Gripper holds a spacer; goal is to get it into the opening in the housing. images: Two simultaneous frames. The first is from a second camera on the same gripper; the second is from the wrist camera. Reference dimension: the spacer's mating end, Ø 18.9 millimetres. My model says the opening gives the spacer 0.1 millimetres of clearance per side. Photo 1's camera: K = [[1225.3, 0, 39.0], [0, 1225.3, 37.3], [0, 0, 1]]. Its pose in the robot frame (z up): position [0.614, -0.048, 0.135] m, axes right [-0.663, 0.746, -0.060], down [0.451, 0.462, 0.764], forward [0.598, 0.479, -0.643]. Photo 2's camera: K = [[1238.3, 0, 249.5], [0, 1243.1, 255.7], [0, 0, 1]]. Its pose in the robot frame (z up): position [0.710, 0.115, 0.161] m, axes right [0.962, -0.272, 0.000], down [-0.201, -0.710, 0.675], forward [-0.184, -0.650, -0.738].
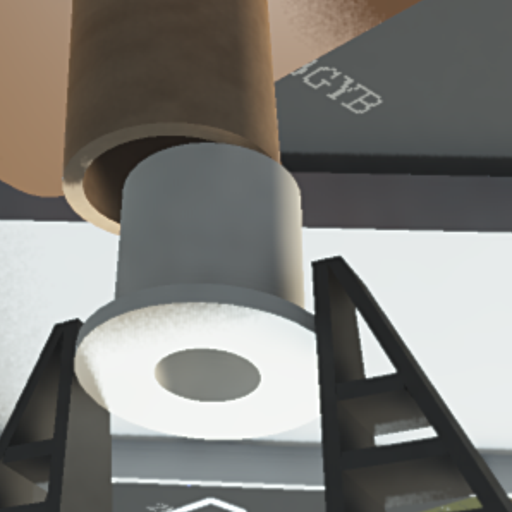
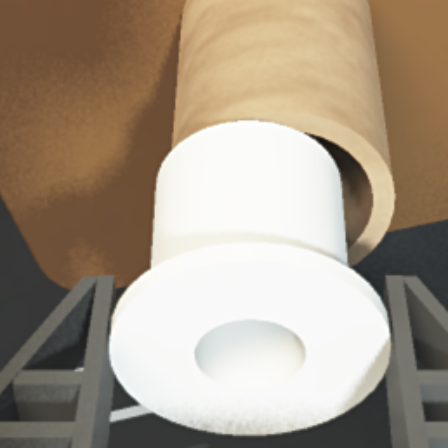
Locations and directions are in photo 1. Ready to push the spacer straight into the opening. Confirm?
Not yet. Swing the spacer's back end 3° right and 4° away from the camera, pivoting on its leading end. Shift the spacer 4 mm left and 1 mm towards the camera. Then guide it straight in.
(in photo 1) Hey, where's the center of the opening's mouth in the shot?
(171, 187)
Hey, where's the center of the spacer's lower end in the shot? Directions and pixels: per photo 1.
(210, 199)
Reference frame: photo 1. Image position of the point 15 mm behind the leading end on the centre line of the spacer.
(208, 320)
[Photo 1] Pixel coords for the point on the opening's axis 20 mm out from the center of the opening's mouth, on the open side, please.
(172, 360)
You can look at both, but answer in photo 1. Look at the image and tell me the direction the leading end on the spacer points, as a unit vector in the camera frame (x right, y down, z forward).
[0.11, -0.71, 0.69]
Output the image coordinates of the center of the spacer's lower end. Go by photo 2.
(248, 191)
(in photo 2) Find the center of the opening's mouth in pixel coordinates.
(281, 204)
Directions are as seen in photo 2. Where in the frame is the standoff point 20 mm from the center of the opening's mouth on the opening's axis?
(285, 344)
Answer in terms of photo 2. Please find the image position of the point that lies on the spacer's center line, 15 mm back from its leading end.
(249, 303)
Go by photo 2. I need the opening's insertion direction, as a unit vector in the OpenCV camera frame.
[0.00, -0.68, 0.74]
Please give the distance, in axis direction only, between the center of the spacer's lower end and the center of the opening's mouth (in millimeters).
1
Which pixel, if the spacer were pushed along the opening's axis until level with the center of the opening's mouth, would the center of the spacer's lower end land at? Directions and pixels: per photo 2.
(248, 184)
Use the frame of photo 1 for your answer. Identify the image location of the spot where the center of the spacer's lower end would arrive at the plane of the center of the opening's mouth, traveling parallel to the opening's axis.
(210, 191)
